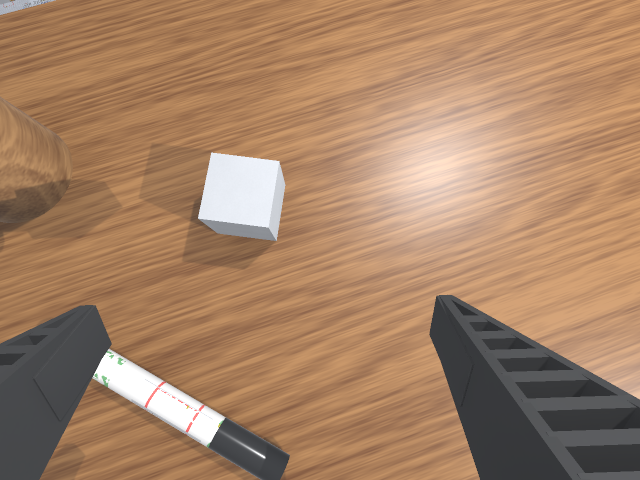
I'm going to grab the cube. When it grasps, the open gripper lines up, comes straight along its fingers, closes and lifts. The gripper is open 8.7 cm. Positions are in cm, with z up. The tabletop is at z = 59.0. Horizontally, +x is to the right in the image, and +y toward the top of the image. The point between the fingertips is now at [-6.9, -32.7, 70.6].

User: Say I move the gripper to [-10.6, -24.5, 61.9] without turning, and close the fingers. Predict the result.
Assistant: It's held firmly, and lifts cleanly.

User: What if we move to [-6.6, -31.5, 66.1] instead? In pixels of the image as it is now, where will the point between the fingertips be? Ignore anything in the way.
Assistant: [292, 285]

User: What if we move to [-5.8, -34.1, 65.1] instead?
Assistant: [314, 350]
